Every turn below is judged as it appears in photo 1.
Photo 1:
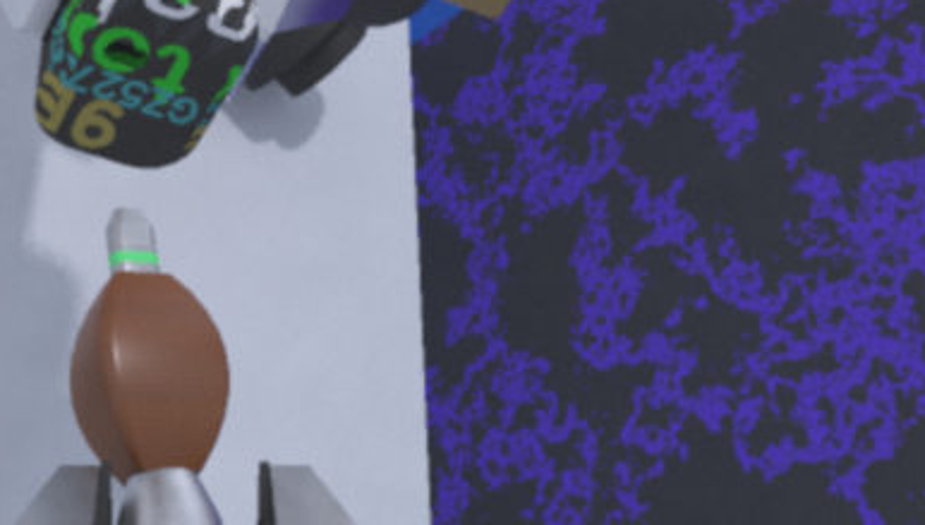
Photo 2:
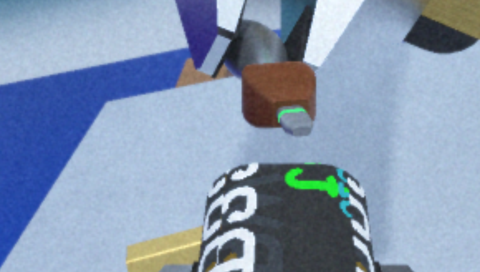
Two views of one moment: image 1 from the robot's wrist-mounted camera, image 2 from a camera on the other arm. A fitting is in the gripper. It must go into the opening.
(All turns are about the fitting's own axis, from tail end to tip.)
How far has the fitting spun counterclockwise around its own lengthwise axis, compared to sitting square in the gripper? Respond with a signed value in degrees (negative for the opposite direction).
-24
